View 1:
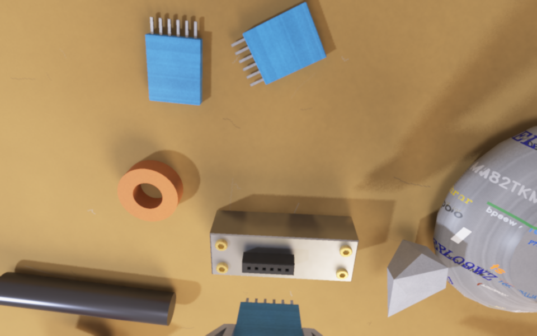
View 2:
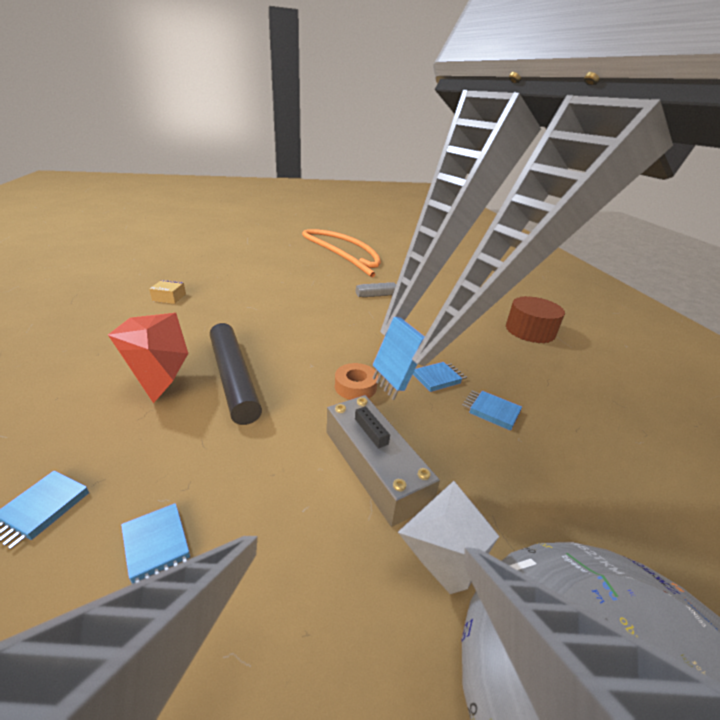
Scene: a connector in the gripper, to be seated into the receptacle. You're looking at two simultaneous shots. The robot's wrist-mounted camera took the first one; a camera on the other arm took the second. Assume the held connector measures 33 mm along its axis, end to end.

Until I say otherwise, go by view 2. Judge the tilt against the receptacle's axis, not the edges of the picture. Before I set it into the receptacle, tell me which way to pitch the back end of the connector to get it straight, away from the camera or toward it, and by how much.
Toward the camera by 12°
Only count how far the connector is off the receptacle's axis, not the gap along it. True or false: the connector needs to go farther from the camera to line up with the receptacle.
False
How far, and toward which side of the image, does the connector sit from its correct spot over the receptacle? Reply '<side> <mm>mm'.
right 3.4mm
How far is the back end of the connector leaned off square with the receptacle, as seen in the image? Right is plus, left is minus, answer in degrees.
16°
